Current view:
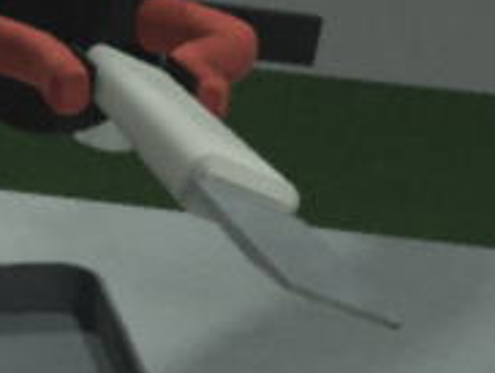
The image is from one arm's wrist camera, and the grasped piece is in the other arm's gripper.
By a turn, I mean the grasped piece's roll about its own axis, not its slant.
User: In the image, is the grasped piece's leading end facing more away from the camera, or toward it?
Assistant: toward
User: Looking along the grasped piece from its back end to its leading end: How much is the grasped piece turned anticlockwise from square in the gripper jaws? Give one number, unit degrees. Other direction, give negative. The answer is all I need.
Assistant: 16
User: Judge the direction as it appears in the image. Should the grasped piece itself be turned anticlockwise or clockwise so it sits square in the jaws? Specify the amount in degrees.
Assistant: anticlockwise, 16°
